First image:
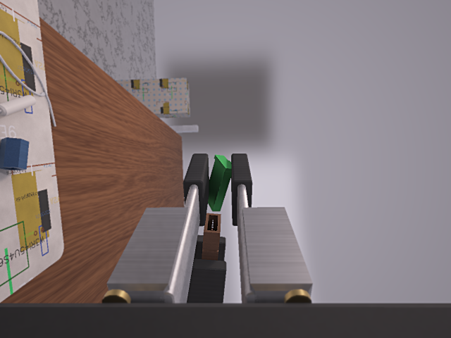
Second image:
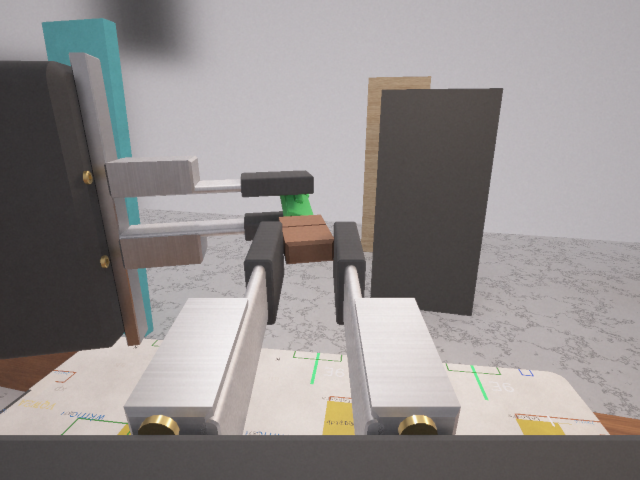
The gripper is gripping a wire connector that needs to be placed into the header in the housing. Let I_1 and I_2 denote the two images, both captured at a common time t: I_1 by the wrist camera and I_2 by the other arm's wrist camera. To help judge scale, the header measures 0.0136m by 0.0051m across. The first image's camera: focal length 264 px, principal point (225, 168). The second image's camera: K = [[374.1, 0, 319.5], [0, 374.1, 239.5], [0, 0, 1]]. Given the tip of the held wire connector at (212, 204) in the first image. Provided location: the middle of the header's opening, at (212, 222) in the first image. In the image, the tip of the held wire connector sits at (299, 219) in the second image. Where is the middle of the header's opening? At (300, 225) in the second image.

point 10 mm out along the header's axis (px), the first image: (214, 206)
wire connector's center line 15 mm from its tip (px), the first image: (219, 178)
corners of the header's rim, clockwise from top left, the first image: (208, 214), (218, 215), (217, 230), (206, 230)
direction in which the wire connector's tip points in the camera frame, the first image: [-0.27, 0.88, 0.39]
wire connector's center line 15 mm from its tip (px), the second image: (295, 202)
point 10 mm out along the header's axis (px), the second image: (297, 217)
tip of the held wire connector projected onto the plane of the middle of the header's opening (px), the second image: (303, 227)
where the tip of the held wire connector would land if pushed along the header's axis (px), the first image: (210, 221)

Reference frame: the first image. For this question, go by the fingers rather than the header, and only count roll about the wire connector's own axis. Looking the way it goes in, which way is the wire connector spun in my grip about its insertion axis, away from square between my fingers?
Counterclockwise

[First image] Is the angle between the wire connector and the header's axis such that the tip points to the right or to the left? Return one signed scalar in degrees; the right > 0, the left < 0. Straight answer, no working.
-11

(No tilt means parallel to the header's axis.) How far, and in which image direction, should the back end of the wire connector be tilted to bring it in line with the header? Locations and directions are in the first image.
11° to the left

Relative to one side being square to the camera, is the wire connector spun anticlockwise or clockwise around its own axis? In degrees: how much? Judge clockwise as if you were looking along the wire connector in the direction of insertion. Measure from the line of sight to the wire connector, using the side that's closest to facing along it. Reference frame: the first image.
28° anticlockwise

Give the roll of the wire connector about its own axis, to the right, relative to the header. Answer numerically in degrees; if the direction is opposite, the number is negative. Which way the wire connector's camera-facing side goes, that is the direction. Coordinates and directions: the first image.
23

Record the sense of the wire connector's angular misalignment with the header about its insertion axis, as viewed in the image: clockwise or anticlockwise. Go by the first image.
anticlockwise

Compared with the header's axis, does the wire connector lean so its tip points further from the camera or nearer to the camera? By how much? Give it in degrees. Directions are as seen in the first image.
0°

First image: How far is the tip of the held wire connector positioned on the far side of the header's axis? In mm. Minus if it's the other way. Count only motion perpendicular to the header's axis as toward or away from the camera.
1

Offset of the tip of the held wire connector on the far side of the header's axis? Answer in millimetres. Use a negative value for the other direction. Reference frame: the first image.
1
